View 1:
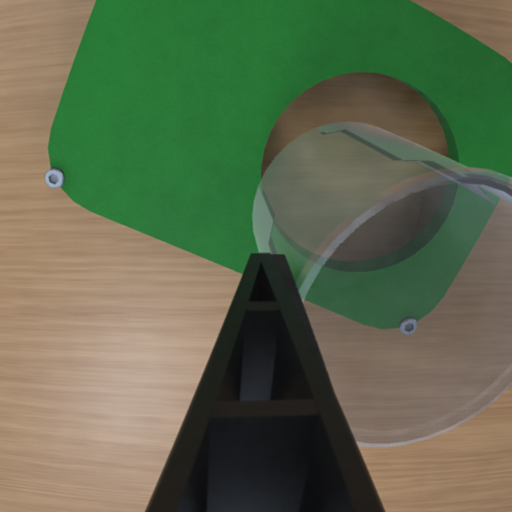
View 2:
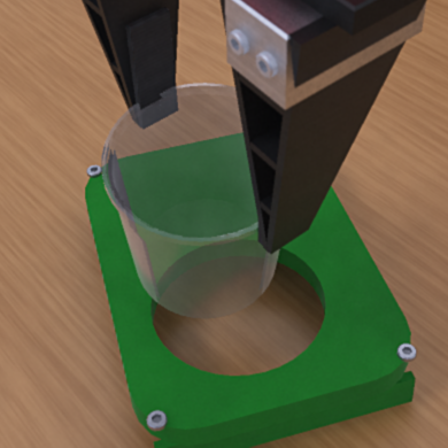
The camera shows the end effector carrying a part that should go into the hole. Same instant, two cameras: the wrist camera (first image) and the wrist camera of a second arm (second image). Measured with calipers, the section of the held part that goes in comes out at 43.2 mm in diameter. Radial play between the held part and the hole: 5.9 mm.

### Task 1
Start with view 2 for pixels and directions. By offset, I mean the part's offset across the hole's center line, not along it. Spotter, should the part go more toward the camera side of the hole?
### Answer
Yes
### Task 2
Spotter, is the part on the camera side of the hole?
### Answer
No
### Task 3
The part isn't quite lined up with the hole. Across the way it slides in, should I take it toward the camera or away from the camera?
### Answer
toward
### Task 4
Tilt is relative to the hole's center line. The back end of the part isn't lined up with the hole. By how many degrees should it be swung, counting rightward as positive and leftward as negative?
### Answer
-2°
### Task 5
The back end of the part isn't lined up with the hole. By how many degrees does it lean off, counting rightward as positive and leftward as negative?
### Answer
+2°
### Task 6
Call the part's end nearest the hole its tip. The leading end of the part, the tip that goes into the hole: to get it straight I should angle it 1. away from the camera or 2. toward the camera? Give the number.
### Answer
2
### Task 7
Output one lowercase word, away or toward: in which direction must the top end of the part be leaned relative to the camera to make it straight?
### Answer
away
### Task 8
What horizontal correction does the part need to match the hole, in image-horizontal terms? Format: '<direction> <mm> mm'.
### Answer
right 8.9 mm
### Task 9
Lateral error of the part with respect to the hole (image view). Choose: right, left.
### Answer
Left
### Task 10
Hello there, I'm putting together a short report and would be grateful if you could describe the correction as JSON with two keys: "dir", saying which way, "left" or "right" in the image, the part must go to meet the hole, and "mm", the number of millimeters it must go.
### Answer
{"dir": "right", "mm": 8.9}
